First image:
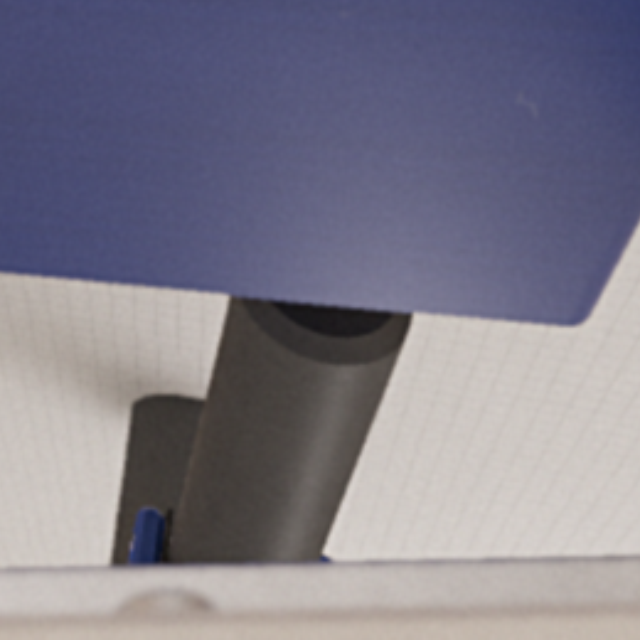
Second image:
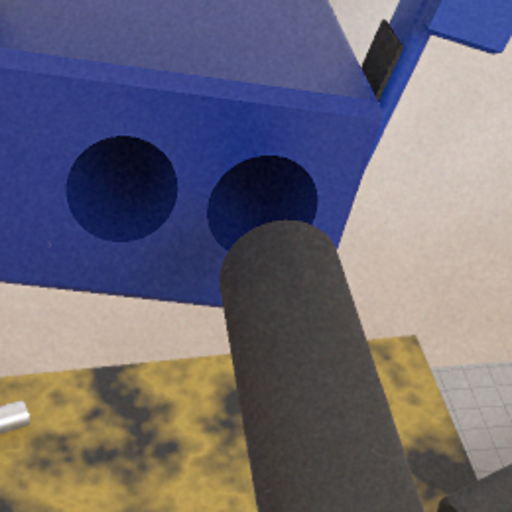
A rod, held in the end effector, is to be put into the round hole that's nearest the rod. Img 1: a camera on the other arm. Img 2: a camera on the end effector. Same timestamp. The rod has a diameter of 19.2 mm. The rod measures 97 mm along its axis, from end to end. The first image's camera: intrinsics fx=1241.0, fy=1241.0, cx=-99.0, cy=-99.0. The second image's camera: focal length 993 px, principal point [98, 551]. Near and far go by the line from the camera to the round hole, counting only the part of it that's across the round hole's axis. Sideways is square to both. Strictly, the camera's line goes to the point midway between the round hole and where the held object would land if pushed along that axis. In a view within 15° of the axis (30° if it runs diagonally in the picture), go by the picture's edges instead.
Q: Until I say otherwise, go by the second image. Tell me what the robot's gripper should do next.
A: It's lined up and straight, so push it straight in.
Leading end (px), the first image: [326, 278]
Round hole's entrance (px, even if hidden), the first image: [363, 156]
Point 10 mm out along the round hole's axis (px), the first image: [344, 220]
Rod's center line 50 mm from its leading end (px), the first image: [255, 506]
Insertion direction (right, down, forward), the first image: [-0.02, -0.80, -0.60]
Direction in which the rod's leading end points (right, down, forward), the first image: [-0.01, -0.80, -0.60]
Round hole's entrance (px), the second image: [262, 209]
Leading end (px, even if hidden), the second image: [277, 269]
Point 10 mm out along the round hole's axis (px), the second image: [269, 238]
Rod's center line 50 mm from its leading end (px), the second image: [329, 477]
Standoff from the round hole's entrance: 19.9 mm
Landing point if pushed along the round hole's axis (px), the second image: [262, 208]
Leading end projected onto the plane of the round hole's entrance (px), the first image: [363, 157]
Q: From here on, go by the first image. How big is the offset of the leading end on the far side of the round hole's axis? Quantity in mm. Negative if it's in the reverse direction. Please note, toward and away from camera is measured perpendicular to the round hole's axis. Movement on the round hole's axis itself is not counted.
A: -0.1
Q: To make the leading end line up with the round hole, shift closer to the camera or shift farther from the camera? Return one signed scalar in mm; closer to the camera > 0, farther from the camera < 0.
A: -0.1
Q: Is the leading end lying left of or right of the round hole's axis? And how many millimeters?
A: 0.0 mm
